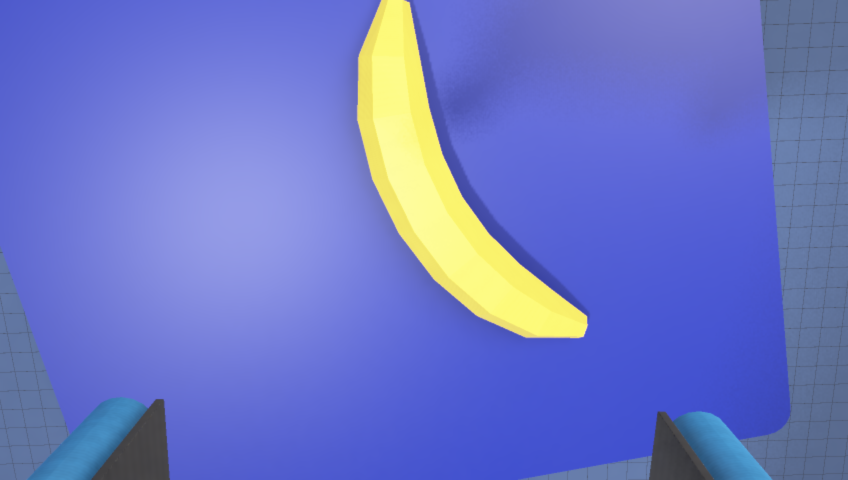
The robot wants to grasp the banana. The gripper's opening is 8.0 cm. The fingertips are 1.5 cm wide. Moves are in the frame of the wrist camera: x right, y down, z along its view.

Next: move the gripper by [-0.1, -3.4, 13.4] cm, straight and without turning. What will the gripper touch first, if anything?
Nothing

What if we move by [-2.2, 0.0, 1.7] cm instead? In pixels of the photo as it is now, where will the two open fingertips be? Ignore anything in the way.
[87, 413] and [508, 423]

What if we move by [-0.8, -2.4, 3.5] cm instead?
[192, 279] and [559, 289]
